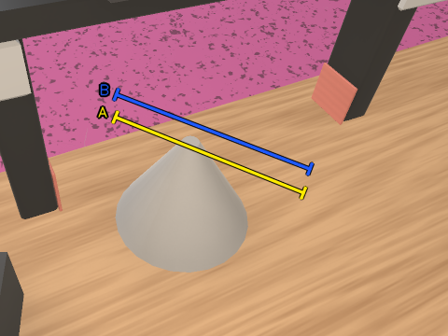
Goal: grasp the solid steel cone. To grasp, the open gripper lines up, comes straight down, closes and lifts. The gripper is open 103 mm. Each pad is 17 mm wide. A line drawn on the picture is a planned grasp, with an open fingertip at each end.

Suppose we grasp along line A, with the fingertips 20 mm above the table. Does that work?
No
